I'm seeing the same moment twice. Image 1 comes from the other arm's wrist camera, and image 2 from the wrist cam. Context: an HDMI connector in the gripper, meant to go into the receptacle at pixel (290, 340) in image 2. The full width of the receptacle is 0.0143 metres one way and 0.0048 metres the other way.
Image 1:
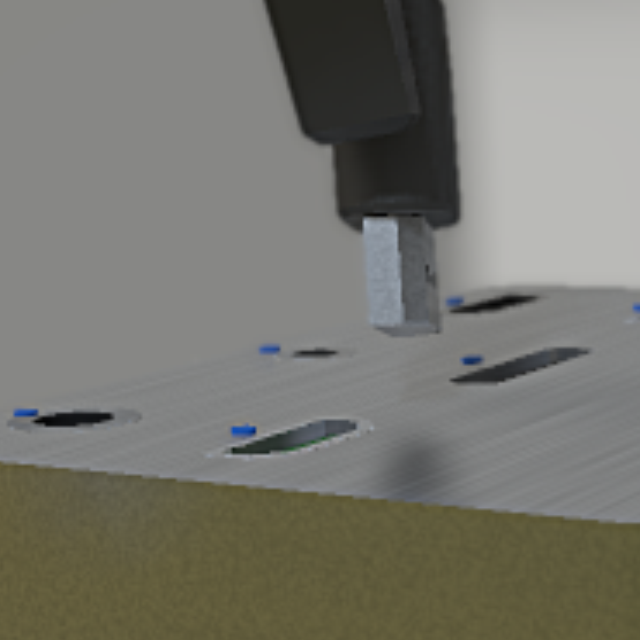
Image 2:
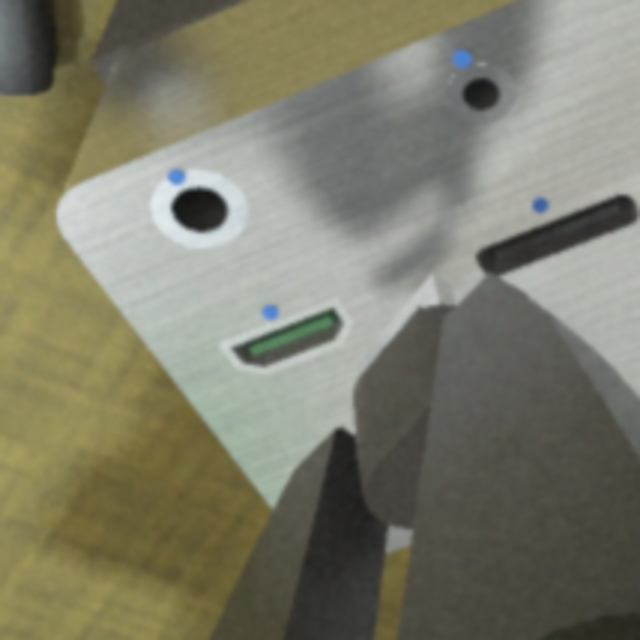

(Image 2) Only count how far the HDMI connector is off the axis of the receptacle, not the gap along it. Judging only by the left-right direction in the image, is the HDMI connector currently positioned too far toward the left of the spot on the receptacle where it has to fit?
No
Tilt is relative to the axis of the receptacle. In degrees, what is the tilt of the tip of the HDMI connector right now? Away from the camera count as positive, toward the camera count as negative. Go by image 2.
+11°
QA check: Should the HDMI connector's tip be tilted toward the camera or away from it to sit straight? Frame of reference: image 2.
The tip should be tilted 11° toward the camera.
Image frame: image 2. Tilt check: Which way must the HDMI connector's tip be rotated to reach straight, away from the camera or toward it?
The tip must be rotated 11° toward the camera.
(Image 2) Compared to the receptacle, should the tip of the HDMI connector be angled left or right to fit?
Right.
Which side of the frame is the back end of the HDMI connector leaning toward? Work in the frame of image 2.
Right
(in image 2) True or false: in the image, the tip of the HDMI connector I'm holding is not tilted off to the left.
False
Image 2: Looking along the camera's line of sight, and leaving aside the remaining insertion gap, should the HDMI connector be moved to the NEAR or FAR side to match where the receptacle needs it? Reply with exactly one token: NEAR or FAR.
FAR
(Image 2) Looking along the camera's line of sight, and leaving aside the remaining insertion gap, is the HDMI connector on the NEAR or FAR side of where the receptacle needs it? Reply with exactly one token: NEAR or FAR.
NEAR
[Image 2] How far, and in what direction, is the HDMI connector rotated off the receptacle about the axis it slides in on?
25 degrees counterclockwise
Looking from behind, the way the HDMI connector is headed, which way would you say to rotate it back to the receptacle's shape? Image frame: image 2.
Clockwise.
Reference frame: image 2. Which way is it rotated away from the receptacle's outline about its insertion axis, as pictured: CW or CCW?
CCW
